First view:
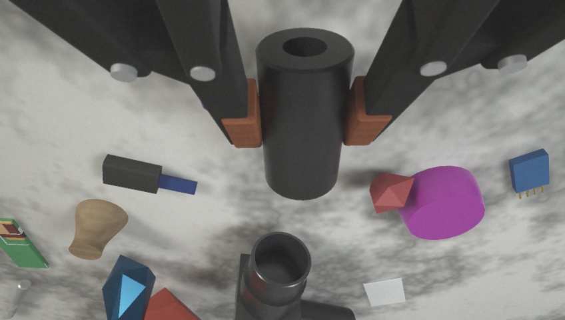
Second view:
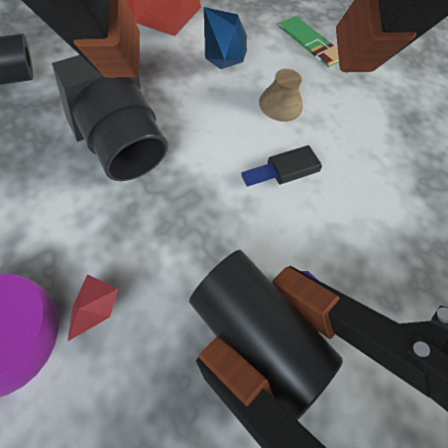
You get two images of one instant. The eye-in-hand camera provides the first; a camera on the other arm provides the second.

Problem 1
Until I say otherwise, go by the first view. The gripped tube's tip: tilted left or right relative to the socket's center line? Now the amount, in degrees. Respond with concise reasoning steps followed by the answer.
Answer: Tip at (301, 172)
50 mm back along its center line: (304, 53)
If it were straight, that would be at (339, 56)
The difference has a component of 33.8 px left
At about 3.38 px/mm, that's 33.8 / 3.38 = 10.0 mm
Its rear end leans asin(10.0 / 50) = 12° that way, so its tip points right
=> 12 degrees right
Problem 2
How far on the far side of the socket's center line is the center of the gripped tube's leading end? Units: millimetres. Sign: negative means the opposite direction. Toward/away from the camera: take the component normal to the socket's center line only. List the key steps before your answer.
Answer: The first view: tip at (301, 172), socket at (281, 257)
The second view: tip at (216, 276), socket at (138, 159)
Let g be the gap along the axis, d the offset away from the first view's camera, and s the offset to the right in the first view
s ≈ -4.5 mm
In the first view it looks 33.0 mm out along the axis: 0.52 g + 0.85 d + 0.02 s = 33.0
In the second view it looks 56.7 mm out along the axis: 0.85 g + 0.45 d - 0.27 s = 56.7
Solving: g = 66.1 mm, d = -1.5 mm
=> -1.5
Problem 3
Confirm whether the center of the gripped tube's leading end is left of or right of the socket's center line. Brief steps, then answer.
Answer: Tip at (301, 172), socket at (281, 257)
Gap along the axis ≈ 66.2 mm
Pushed straight in, it lands at (272, 257)
Its miss has a component of 8.5 px left
Scale that way ≈ 1.88 px/mm
Offset = 8.5 / 1.88 = 4.5 mm
=> Left
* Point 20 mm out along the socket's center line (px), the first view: (289, 236)
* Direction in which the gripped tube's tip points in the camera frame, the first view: [0.02, 0.72, 0.69]
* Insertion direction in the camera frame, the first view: [-0.19, 0.71, 0.68]
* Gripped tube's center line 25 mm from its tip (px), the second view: (260, 327)
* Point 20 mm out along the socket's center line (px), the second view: (155, 191)
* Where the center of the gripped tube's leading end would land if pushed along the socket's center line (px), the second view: (147, 155)
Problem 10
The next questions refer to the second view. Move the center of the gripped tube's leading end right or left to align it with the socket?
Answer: Left
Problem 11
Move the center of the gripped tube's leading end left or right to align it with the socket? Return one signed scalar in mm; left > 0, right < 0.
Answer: 4.8
